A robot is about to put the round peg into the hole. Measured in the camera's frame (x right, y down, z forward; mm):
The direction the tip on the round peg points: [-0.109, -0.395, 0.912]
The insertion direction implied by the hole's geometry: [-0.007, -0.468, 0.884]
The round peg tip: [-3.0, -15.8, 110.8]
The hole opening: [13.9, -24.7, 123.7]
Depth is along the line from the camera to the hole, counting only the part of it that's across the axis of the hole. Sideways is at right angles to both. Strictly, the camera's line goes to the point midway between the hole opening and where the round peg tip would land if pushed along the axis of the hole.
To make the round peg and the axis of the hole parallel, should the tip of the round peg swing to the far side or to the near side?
Near side
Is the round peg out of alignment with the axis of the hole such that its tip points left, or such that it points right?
Left
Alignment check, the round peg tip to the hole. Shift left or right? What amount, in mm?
Right, 17.1 mm
